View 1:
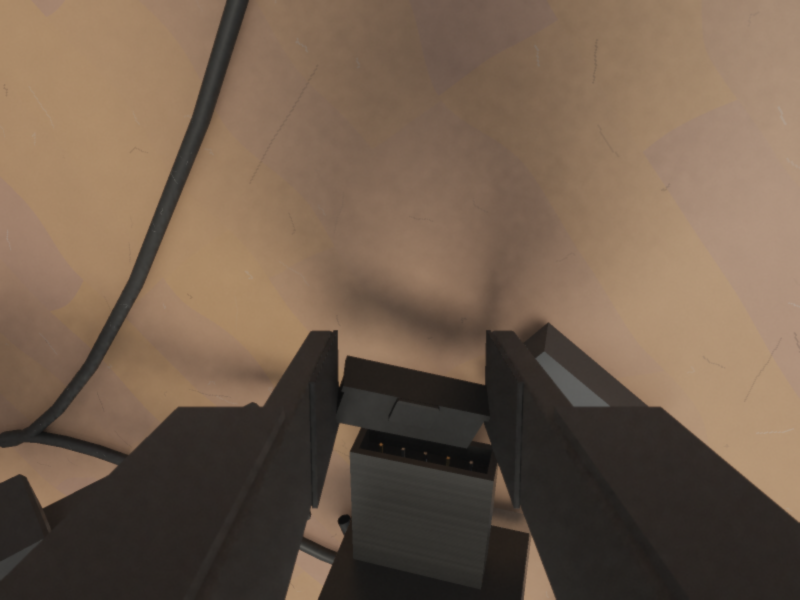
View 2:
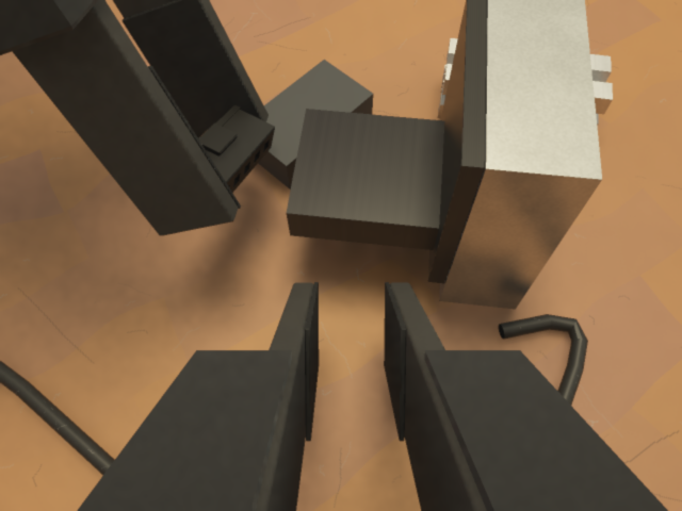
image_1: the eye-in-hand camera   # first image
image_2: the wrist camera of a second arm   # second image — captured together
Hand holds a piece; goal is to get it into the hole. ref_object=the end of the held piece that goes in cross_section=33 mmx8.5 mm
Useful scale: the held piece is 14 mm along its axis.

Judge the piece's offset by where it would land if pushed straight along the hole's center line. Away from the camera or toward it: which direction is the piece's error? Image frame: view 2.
Toward the camera.
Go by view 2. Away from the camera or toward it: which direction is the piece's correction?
Away from the camera.
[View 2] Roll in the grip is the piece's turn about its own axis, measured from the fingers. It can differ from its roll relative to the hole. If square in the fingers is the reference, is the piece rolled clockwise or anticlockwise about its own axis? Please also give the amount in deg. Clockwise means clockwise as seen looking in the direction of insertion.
2 degrees clockwise
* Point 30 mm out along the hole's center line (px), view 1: (429, 354)
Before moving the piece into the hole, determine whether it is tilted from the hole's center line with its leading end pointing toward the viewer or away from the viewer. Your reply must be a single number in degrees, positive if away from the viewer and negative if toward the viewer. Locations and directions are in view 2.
-4
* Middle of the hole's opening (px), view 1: (425, 449)
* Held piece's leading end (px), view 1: (401, 421)
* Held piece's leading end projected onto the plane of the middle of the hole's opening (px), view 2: (293, 172)
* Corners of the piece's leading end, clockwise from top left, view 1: (336, 393), (465, 420), (466, 449), (332, 422)
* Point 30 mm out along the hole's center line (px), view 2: (199, 161)
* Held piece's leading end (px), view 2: (247, 167)
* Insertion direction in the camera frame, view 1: [-0.01, 0.86, 0.51]
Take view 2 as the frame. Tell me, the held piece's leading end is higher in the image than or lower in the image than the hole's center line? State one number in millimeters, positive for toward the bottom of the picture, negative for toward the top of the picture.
0.5
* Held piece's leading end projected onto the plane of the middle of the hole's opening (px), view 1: (400, 462)
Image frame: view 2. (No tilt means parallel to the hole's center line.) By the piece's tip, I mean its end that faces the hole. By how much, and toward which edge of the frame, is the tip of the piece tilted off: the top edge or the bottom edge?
20° toward the bottom edge
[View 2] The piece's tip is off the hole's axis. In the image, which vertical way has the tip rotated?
Down
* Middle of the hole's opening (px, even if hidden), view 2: (298, 171)
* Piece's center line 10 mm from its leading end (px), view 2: (216, 152)
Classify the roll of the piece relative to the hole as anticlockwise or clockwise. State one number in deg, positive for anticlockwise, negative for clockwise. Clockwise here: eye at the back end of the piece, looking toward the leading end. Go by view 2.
15
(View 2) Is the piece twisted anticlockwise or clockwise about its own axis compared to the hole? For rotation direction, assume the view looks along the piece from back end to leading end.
Anticlockwise
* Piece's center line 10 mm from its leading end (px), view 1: (413, 396)
